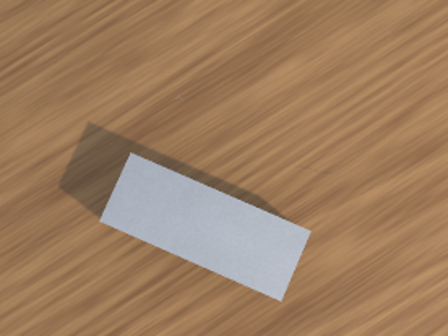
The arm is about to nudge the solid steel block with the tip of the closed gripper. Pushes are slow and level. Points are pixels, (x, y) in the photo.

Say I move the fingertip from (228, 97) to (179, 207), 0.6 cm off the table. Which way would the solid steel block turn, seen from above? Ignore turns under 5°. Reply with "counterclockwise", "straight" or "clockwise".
counterclockwise

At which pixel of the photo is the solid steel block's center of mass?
(205, 227)

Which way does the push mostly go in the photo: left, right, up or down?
down
